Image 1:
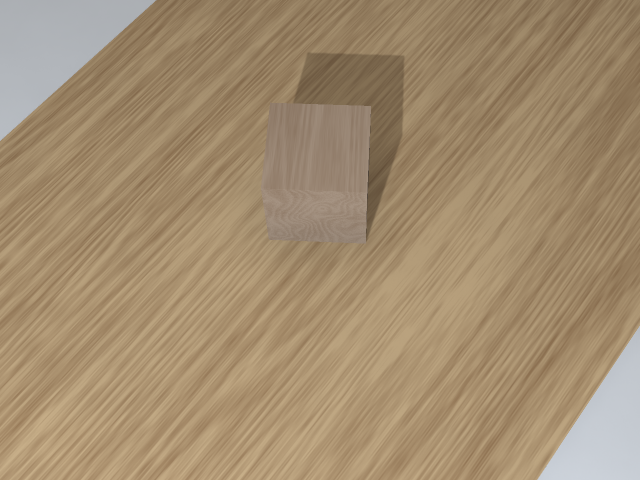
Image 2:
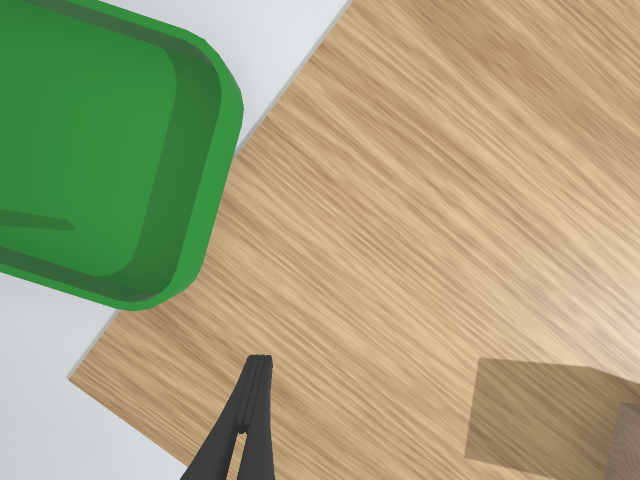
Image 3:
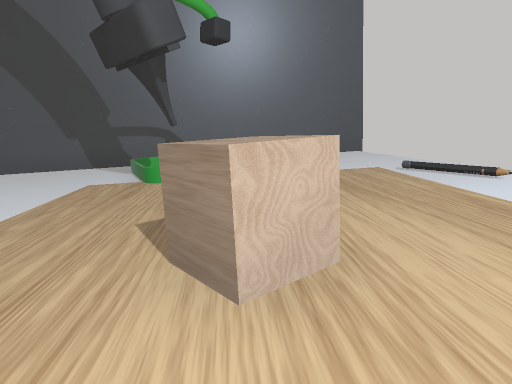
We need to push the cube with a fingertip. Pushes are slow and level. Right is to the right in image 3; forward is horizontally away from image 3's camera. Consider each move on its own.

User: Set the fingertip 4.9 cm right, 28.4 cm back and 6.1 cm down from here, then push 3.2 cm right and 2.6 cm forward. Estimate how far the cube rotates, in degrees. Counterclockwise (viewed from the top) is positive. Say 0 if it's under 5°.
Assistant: 0

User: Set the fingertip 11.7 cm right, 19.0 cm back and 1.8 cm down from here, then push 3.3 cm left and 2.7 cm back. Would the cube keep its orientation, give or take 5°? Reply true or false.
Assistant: false

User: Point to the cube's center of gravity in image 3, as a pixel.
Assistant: (249, 202)

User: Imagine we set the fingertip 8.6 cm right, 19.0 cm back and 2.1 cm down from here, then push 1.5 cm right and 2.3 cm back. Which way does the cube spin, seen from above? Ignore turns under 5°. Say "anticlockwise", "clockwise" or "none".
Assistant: clockwise

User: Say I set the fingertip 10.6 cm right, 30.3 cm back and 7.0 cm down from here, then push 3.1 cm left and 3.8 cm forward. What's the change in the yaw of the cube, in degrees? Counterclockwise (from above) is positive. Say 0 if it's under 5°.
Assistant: -34

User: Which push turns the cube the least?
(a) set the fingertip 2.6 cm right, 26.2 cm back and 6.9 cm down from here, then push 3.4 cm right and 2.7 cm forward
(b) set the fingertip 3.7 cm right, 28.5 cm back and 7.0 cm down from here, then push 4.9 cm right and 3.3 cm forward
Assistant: (b)
